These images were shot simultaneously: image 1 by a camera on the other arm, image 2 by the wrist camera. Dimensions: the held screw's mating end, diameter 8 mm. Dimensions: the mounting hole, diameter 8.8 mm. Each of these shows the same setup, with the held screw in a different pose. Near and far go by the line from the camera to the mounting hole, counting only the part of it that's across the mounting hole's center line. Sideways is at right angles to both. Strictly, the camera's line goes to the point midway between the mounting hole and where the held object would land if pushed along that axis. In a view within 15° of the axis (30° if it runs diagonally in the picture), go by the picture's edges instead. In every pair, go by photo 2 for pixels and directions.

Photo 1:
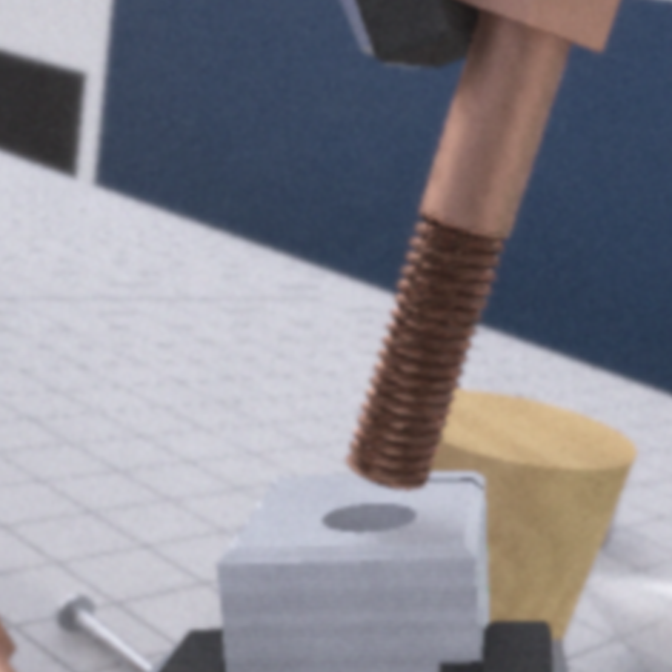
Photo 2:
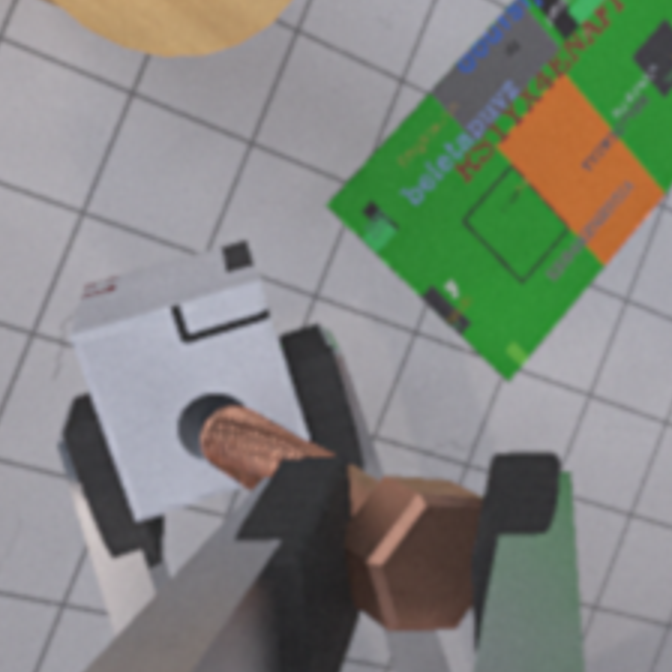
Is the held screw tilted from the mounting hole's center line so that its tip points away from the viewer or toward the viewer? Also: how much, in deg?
0°

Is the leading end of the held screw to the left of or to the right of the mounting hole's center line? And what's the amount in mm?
1.8 mm right

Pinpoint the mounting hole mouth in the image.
[214, 427]

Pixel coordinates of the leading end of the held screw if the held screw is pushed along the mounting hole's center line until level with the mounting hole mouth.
[230, 425]

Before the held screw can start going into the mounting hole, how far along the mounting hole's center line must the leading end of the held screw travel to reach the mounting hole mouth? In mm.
4.3 mm

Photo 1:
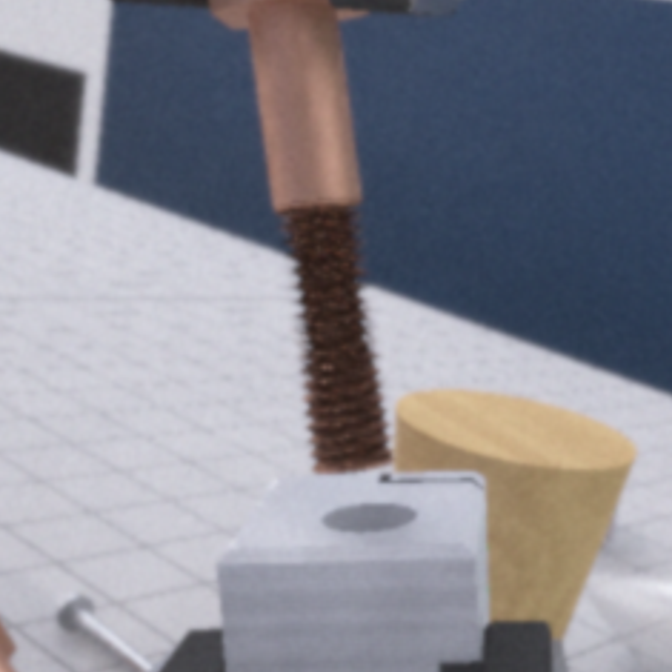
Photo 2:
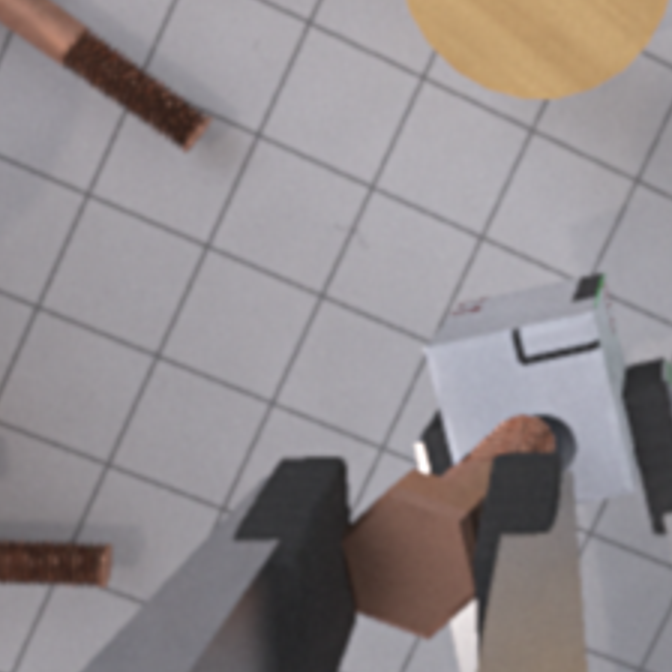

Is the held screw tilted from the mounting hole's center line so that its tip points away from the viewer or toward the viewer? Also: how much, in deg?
3° away

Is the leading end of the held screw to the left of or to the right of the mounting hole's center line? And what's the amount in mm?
2.3 mm left

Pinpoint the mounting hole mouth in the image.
[543, 446]

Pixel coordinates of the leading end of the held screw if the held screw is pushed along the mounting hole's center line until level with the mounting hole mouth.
[528, 434]

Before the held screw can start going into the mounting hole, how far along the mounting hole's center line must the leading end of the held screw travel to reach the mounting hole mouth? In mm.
4.3 mm

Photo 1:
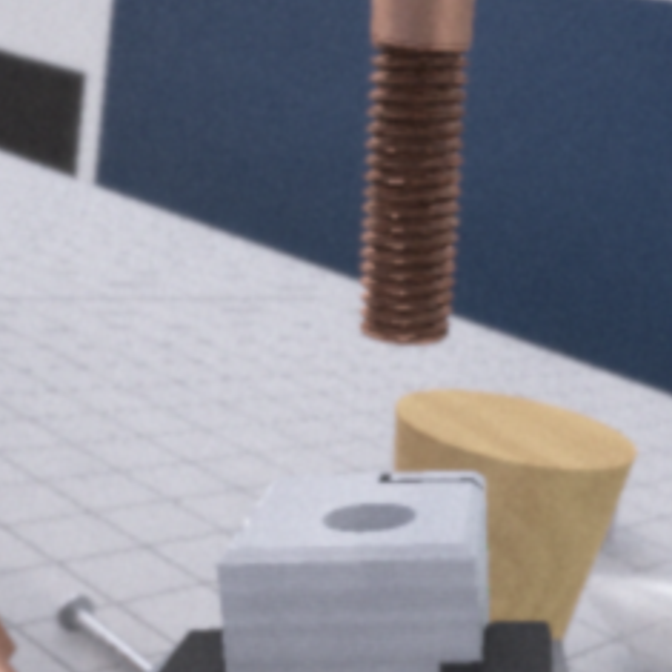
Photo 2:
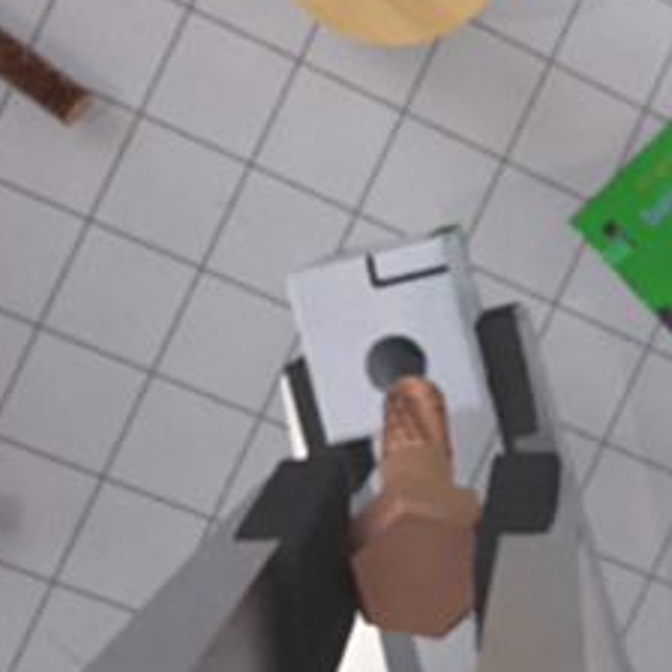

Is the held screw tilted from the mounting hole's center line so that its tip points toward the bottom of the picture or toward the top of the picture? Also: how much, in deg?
6° up

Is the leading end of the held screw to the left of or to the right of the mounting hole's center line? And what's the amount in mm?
4.8 mm right

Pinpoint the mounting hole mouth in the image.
[396, 365]

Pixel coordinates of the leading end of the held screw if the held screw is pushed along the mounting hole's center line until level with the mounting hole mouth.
[431, 377]

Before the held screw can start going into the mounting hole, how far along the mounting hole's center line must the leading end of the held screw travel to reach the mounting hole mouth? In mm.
17.5 mm

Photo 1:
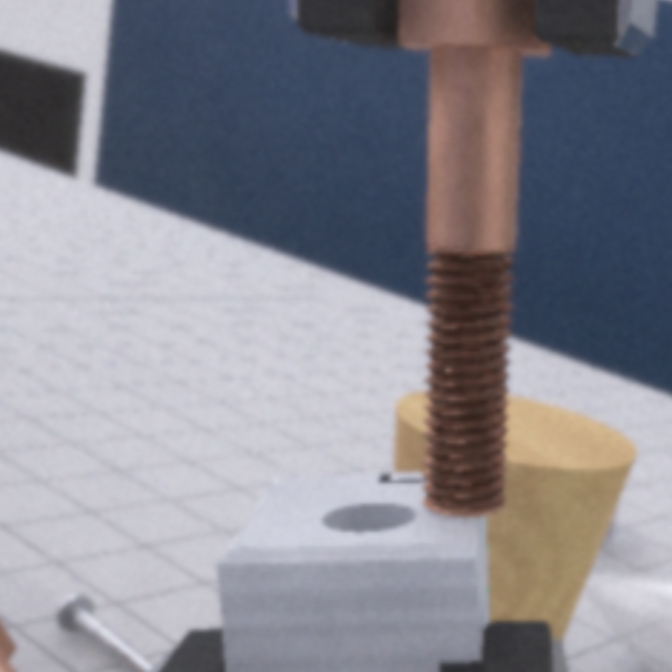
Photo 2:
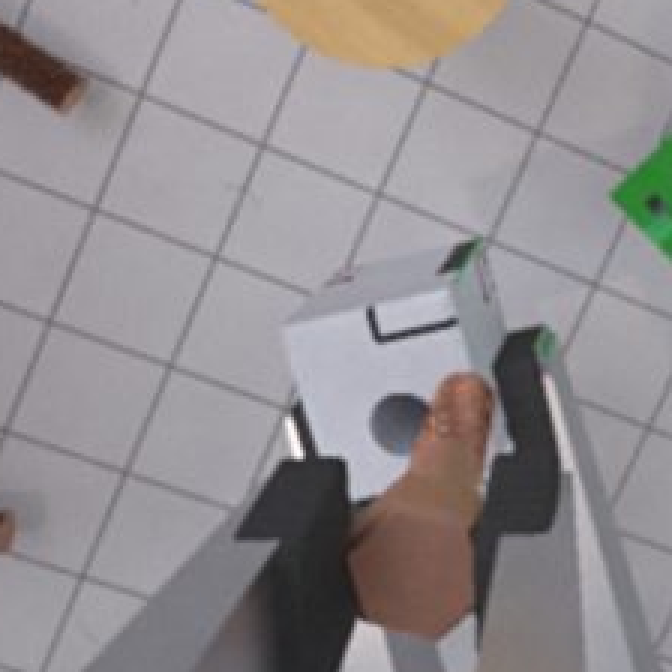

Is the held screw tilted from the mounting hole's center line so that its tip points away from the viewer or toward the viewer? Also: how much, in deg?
3° away

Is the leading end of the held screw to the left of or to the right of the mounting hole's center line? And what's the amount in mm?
5.5 mm right

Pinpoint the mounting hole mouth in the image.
[403, 425]

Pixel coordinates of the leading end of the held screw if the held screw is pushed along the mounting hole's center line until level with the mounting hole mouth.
[465, 399]

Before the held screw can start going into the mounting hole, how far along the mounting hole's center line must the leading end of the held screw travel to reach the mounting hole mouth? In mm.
0.4 mm
